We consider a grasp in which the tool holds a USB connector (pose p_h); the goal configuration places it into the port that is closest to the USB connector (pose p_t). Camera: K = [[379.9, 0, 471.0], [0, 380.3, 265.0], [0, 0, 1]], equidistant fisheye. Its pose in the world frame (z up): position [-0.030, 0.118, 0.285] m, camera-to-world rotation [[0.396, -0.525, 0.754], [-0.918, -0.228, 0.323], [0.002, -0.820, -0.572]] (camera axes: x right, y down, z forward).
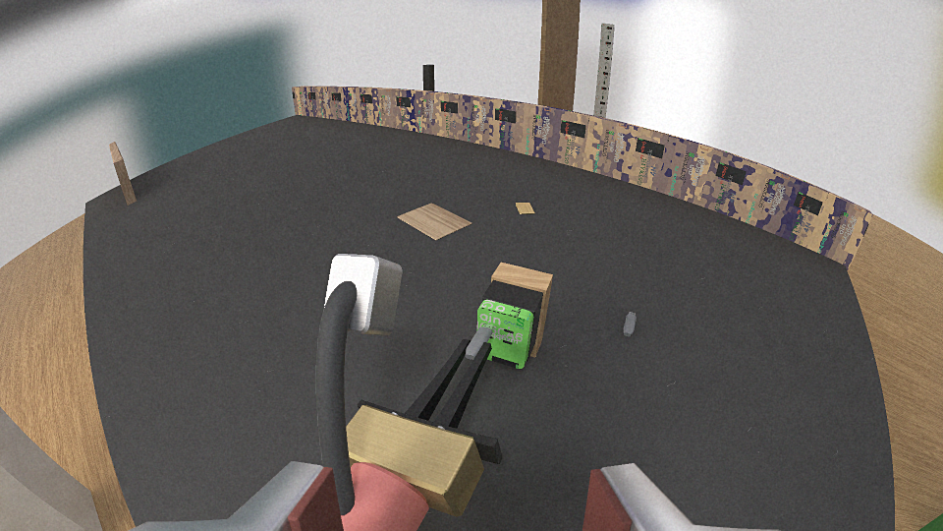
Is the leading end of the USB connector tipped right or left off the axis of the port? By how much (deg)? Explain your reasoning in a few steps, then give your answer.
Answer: Leading end at [489, 325]
30 mm back along its center line: [474, 349]
If it were straight, that would be at [474, 349]
The difference has a component of 0.5 px left
At about 1.29 px/mm, that's 0.5 / 1.29 = 0.4 mm
Its tail end leans asin(0.4 / 30) = 1° that way, so its leading end points right
=> right, 1°
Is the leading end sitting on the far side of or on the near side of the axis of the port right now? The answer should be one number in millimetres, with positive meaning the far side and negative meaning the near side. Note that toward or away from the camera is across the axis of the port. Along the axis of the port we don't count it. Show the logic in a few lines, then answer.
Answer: Leading end at [489, 325], port at [488, 325]
Gap along the axis ≈ 1.2 mm
Pushed straight in, it lands at [489, 324]
Its miss has a component of 1.6 px to the near side
Scale that way ≈ 0.82 px/mm
Offset = 1.6 / 0.82 = 2.0 mm
=> -2.0
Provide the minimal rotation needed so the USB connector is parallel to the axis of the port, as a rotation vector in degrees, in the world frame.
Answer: [0, -1, 0]
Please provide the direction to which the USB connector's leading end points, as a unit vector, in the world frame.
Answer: [1.00, -0.01, -0.02]
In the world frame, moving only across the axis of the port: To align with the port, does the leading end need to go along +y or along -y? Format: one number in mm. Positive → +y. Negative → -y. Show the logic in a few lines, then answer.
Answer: Move right ≈ 0.0 mm, along [0.00, -0.94, -0.33]
Move to the far side ≈ 2.0 mm, along [0.00, 0.33, -0.94]
y: 0.0 × -0.94 + 2.0 × 0.33 = 0.7 mm
=> 0.7
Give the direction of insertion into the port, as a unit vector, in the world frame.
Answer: [1.00, 0.00, 0.00]
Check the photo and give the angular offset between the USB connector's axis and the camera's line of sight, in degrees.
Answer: 46°
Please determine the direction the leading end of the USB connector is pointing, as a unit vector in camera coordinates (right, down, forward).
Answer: [0.40, -0.51, 0.76]
